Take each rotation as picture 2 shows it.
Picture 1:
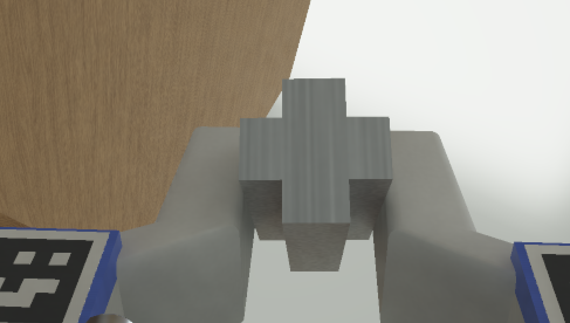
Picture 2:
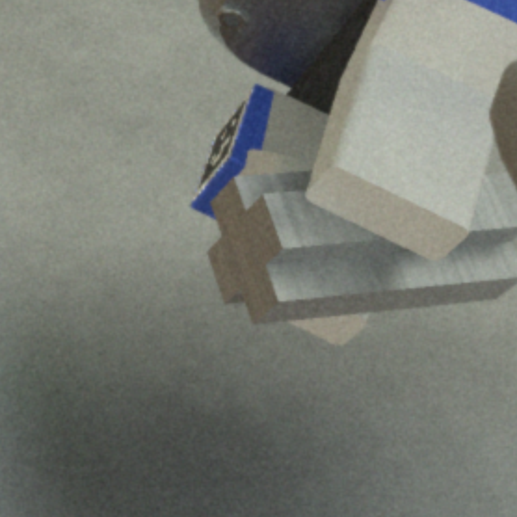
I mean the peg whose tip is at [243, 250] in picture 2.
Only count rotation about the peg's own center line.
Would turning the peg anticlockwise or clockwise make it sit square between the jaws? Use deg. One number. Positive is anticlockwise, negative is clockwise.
2
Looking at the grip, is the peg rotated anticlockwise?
No
